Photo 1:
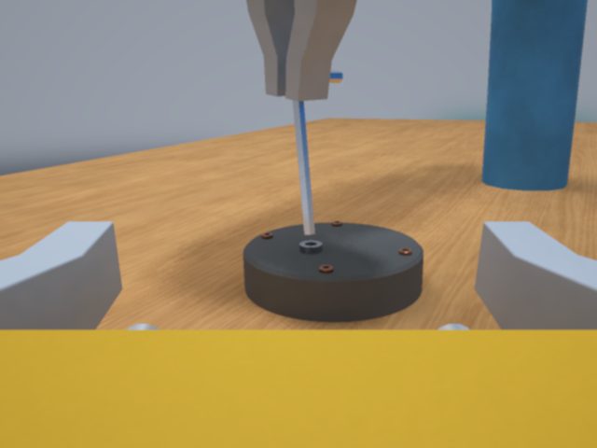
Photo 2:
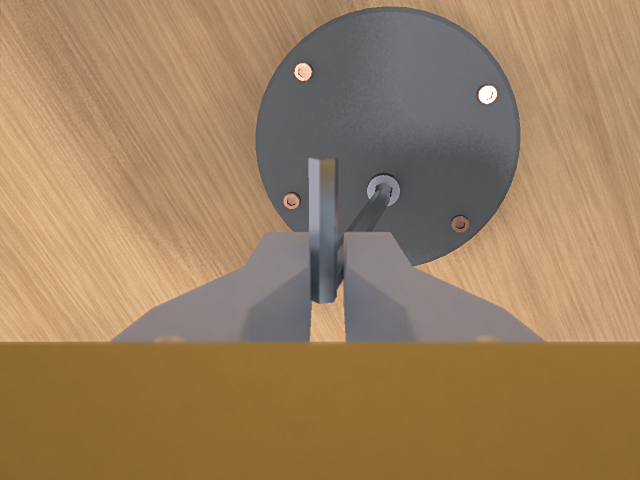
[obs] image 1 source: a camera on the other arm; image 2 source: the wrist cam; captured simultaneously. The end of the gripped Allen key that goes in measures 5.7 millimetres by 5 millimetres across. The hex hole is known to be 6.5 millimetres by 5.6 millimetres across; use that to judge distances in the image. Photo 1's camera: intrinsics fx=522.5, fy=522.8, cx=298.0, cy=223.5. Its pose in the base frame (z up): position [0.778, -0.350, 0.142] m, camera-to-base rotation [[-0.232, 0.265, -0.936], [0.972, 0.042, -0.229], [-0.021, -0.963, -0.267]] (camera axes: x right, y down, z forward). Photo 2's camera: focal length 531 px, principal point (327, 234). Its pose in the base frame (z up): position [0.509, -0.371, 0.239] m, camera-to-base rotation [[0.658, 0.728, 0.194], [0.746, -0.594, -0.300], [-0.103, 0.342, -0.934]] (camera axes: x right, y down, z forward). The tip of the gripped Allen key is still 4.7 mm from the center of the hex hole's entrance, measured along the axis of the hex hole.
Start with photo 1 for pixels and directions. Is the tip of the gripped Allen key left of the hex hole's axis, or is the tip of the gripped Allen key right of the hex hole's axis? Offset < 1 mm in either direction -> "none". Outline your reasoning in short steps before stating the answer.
Tip at (309, 234), hex hole at (310, 243)
Gap along the axis ≈ 4.7 mm
Pushed straight in, it lands at (309, 243)
Its miss has a component of 1.1 px left
Scale that way ≈ 2.09 px/mm
Offset = 1.1 / 2.09 = 0.5 mm
So: none

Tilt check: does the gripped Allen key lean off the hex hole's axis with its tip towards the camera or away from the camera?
Towards

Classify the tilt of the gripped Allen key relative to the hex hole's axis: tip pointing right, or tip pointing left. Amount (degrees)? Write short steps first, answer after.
Tip at (309, 234)
50 mm back along its center line: (300, 128)
If it were straight, that would be at (307, 128)
The difference has a component of 7.7 px left
At about 2.19 px/mm, that's 7.7 / 2.19 = 3.5 mm
Its rear end leans asin(3.5 / 50) = 4° that way, so its tip points right
So: Right, 4 degrees

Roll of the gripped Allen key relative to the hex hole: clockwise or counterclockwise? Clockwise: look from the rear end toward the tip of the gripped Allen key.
Counterclockwise
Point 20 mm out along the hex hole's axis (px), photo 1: (310, 203)
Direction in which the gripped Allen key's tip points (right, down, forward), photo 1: [0.09, 0.99, 0.13]
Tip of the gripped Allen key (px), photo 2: (382, 196)
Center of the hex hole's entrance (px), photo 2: (383, 191)
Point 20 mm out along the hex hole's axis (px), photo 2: (383, 208)
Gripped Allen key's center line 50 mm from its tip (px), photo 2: (349, 246)
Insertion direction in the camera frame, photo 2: [0.10, -0.34, 0.93]
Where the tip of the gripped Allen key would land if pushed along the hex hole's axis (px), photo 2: (382, 192)
